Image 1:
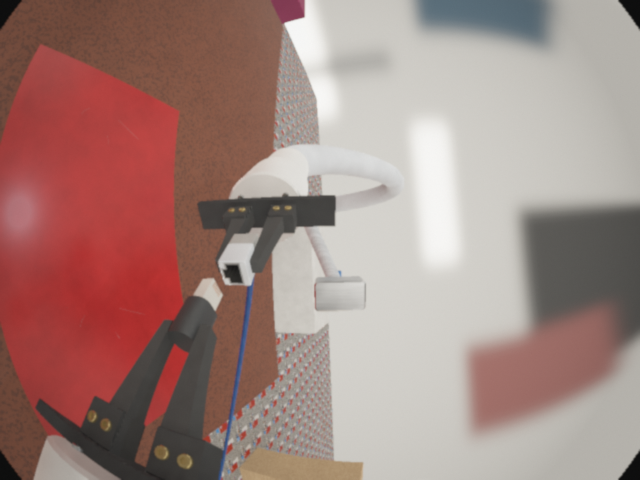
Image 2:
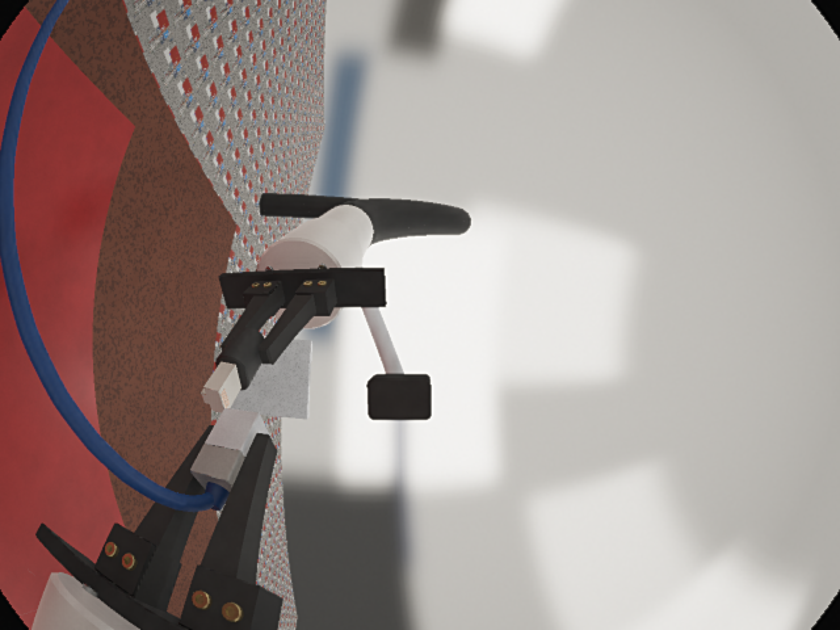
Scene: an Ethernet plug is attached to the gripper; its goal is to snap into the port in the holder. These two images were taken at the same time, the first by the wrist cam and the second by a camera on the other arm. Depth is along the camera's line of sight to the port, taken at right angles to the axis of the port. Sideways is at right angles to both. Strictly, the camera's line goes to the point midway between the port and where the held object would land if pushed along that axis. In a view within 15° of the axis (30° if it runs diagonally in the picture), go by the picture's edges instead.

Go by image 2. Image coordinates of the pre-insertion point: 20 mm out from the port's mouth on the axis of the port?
[268, 386]
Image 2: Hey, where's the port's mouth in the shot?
[248, 424]
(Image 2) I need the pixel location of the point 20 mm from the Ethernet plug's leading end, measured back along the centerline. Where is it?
[236, 366]
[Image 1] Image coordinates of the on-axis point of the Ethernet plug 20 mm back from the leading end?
[197, 315]
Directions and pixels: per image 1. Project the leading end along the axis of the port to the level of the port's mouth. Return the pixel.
[214, 283]
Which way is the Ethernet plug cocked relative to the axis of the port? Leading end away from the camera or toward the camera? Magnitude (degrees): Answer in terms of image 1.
1 deg toward
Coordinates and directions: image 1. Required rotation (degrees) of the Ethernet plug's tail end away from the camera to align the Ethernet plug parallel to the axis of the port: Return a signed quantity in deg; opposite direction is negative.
-1
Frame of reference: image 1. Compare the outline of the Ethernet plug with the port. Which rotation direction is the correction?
Clockwise
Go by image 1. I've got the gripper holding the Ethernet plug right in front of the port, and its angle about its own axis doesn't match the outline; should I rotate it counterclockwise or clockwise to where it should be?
Rotate it 9° clockwise.
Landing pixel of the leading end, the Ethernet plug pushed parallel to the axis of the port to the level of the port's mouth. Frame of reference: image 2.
[211, 406]
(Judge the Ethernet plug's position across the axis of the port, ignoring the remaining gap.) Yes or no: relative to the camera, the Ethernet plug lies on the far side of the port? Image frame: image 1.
Yes
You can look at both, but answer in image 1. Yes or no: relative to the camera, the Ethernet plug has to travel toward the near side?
Yes
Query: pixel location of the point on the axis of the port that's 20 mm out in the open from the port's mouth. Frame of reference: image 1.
[221, 302]
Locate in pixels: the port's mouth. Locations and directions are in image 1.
[234, 273]
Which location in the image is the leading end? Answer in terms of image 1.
[213, 286]
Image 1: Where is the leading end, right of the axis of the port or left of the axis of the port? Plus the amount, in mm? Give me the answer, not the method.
6.9 mm left
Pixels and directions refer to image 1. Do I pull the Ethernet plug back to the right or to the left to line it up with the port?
right
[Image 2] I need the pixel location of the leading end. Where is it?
[214, 401]
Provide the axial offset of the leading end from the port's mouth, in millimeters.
2.5
